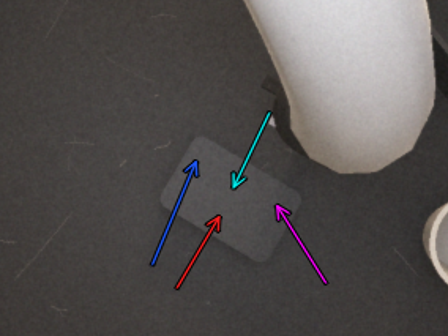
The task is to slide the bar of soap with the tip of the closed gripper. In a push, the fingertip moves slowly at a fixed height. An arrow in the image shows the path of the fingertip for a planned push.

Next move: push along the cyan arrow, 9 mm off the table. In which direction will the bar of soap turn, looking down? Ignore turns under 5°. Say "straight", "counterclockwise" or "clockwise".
straight
